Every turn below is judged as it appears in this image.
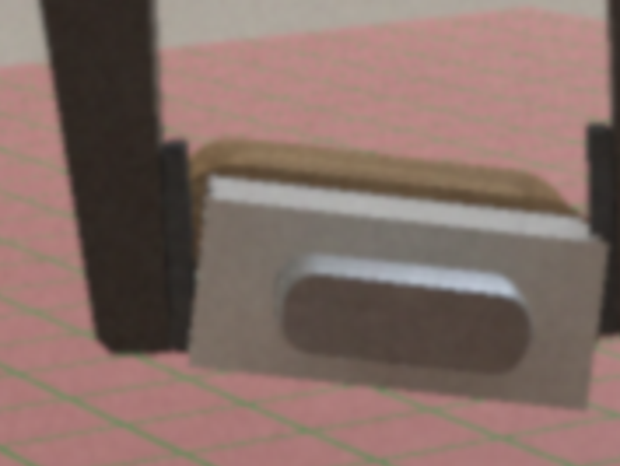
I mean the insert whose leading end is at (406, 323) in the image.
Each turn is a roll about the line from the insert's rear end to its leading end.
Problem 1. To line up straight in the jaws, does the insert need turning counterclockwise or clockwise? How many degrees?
9 degrees counterclockwise
